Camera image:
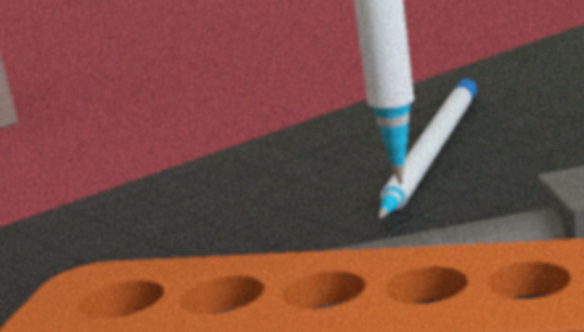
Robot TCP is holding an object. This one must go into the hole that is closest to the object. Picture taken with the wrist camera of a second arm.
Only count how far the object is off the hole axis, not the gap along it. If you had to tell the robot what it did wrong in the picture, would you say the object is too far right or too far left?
I'd say it's too far left.

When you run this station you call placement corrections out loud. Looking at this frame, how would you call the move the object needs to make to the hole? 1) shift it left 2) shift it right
2

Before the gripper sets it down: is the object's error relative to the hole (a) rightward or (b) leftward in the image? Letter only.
b

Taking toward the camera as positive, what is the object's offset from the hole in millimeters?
-1 mm

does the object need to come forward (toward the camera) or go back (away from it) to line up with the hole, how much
forward, 1 mm

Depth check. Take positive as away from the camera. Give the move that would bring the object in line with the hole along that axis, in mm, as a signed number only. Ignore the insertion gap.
-1
